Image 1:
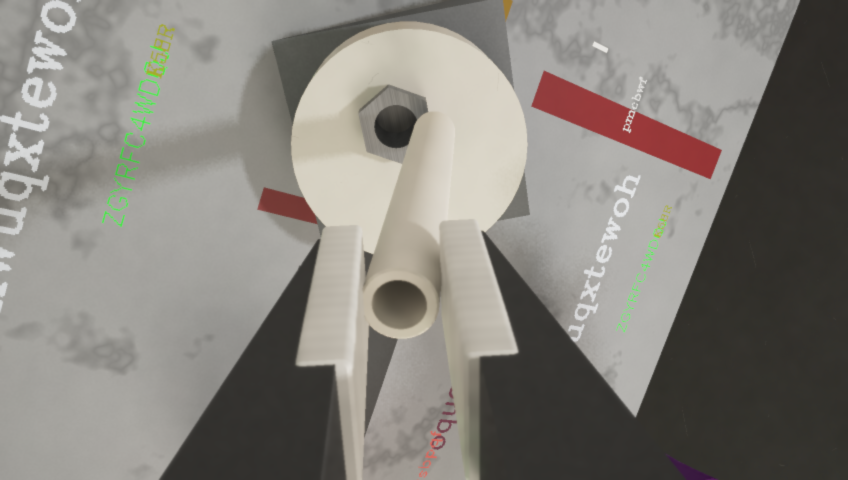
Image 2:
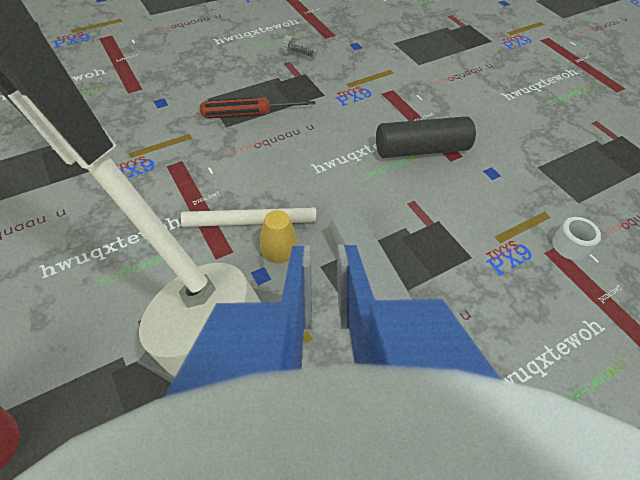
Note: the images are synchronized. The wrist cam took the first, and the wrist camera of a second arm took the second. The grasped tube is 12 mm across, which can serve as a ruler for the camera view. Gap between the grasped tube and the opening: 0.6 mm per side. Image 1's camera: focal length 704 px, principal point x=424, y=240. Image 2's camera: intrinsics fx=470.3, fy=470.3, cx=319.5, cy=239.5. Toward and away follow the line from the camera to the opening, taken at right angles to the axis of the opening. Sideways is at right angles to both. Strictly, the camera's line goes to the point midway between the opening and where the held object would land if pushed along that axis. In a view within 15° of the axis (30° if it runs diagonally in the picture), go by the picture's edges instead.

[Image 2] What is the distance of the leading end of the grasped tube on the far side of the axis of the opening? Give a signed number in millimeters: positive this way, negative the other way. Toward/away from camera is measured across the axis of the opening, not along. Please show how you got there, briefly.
Image 2: tip at x=198, y=284, opening at x=194, y=288
Image 1: tip at x=434, y=131, opening at x=396, y=126
Let g be the gap along the axis, d the offset away from image 2's camera, and s the offset to the right in image 2
s ≈ 3.0 mm
In image 2 it looks 0.2 mm out along the axis: 0.81 g + 0.59 d = 0.2
In image 1 it looks 10.9 mm across the axis (right is positive): -0.96 d + 0.29 s = 10.9
Solving: g = 7.9 mm, d = -10.4 mm
Final answer: -10.4

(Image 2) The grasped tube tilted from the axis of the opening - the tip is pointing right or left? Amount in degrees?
right, 2 degrees

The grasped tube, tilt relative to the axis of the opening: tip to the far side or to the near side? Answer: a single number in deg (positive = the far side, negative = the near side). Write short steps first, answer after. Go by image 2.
Tip at x=198, y=284
50 mm back along its center line: x=147, y=222
If it were straight, that would be at x=153, y=224
The difference has a component of 4.6 px to the far side
At about 0.86 px/mm, that's 4.6 / 0.86 = 5.3 mm
Its tail end leans asin(5.3 / 50) = 6° that way, so its tip points to the near side
Final answer: -6

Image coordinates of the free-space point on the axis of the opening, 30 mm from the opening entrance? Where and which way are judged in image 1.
x=397, y=153

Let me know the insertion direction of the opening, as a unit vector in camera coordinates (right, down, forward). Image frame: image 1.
[-0.05, -0.38, 0.92]

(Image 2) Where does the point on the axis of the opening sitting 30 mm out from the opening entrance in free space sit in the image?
x=169, y=255

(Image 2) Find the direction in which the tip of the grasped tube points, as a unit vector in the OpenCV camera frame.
[0.41, 0.73, 0.55]

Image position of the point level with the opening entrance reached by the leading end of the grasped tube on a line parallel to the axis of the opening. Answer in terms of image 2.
x=205, y=293

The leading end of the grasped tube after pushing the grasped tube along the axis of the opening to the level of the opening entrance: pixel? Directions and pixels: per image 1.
x=432, y=125

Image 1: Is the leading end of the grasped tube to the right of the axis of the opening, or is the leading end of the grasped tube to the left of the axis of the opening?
right

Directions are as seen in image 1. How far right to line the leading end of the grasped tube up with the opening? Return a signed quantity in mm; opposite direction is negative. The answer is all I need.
-10.9

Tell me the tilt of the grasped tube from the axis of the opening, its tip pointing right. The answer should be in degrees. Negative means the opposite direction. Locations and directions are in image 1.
6

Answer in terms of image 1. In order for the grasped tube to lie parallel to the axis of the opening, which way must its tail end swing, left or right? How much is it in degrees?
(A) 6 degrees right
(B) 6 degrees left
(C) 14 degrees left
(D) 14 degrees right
A
